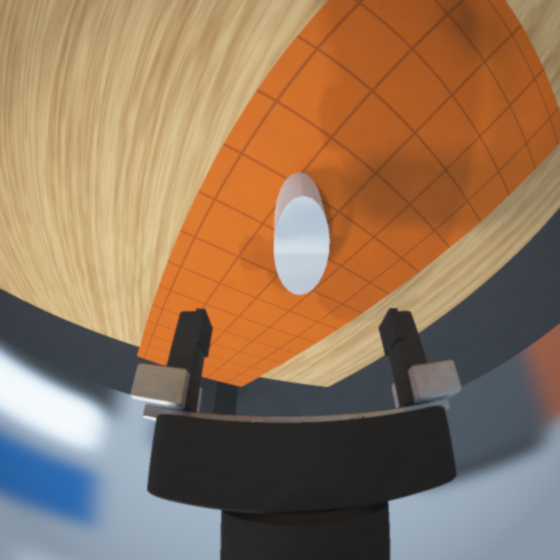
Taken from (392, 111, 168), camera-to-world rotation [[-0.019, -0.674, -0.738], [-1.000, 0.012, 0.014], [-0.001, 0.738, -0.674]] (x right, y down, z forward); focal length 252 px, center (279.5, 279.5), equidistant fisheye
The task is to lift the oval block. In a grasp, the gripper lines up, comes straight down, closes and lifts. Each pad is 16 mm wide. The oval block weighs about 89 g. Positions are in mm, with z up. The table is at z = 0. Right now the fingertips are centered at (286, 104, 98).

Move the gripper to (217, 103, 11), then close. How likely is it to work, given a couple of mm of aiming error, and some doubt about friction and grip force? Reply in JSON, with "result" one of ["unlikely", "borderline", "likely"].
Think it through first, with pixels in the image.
Open fingertips: (243, 281) and (339, 281)
Their height above the table: 11 mm
Way in: clear.
Between the pads: nothing. They close 4 mm to the side of it.
Answer: {"result": "unlikely"}

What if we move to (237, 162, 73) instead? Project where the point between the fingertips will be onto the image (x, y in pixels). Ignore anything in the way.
(215, 327)

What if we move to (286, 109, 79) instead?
(287, 291)

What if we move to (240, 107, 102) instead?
(290, 363)

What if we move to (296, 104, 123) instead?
(302, 355)

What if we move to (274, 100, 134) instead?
(307, 395)

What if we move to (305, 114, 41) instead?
(278, 221)

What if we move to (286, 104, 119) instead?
(300, 356)

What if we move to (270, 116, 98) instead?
(274, 335)
